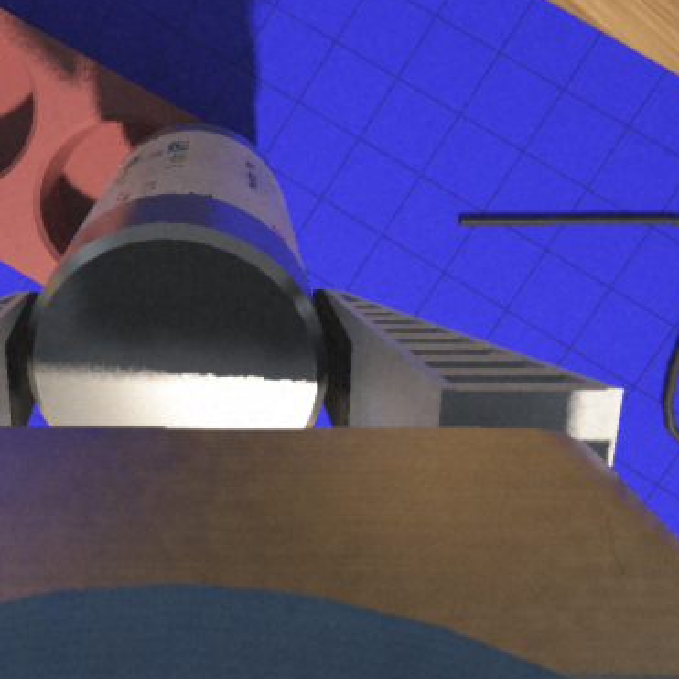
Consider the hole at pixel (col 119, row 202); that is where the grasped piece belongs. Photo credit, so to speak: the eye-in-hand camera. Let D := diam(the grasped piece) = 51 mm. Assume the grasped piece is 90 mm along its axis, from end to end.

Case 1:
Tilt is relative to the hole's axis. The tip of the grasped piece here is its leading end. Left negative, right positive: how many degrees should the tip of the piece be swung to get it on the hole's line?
-2°
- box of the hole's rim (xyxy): [38, 120, 201, 283]
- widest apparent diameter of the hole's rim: 165 px
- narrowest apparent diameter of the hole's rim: 162 px
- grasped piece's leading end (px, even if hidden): [195, 205]
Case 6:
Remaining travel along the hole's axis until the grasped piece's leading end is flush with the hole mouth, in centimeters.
Unclear from nearly end-on: probably 0 to 2.2 cm. A look from the side would settle it.
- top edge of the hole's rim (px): [119, 119]
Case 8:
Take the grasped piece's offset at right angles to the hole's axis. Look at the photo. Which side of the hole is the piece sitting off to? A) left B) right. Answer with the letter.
B
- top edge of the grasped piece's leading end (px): [194, 128]
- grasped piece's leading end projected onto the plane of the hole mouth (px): [195, 201]
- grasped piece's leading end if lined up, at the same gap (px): [115, 206]
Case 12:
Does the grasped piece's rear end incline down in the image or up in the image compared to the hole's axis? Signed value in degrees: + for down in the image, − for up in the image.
+12
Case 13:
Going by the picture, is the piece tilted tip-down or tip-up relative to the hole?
tip-up
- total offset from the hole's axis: 2.4 cm
